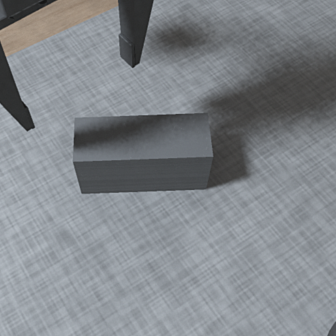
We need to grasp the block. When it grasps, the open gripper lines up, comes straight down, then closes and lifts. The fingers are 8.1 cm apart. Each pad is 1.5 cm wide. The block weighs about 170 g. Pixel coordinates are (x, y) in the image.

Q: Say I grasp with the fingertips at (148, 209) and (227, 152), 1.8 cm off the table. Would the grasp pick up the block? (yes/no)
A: no
